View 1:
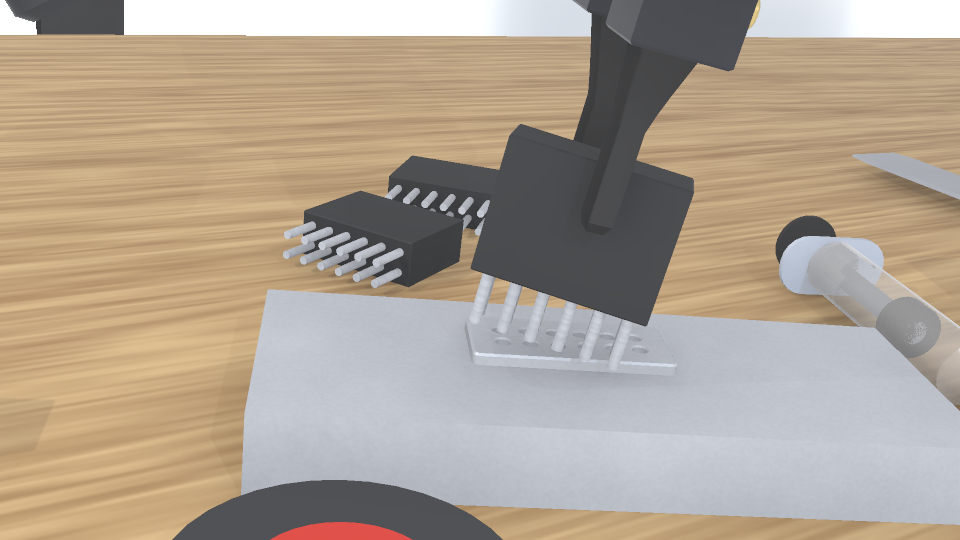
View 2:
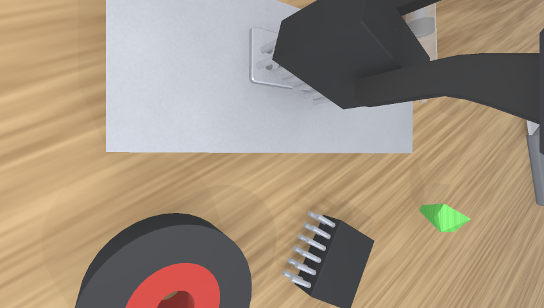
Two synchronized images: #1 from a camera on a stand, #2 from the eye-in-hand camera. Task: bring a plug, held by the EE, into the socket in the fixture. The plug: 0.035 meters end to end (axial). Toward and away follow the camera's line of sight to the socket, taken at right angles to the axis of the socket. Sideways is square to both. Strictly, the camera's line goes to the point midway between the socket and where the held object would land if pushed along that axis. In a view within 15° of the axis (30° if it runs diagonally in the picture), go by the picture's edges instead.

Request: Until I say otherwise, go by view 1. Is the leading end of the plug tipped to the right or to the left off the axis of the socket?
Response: Left

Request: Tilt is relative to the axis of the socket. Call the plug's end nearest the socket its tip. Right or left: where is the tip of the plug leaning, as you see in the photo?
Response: left

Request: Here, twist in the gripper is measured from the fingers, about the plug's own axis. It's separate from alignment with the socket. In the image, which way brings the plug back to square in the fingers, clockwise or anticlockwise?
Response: anticlockwise

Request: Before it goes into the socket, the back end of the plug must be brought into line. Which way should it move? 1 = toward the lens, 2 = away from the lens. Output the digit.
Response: 1

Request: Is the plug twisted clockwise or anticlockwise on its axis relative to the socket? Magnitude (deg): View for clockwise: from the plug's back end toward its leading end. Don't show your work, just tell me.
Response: 17° clockwise

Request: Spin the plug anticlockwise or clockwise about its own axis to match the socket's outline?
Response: Anticlockwise

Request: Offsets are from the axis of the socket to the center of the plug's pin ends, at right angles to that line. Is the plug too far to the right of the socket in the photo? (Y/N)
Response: N

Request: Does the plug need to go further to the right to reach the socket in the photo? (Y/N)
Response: Y

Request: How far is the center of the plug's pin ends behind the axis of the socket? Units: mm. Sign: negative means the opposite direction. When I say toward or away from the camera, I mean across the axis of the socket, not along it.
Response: -7.5

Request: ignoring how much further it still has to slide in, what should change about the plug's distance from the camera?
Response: make it farther
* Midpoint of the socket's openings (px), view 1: [569, 339]
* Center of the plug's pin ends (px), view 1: [544, 339]
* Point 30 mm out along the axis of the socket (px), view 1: [593, 183]
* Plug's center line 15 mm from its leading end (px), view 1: [569, 262]
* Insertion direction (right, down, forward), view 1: [-0.11, 0.93, 0.35]
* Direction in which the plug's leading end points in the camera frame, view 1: [-0.27, 0.91, 0.31]
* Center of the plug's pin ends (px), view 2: [291, 78]
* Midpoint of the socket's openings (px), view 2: [301, 64]
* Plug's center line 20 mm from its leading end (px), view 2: [344, 61]
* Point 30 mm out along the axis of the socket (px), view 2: [377, 28]
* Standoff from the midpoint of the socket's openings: 2.4 mm
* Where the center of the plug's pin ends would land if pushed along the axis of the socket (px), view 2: [286, 80]
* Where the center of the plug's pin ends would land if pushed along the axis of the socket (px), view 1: [542, 352]
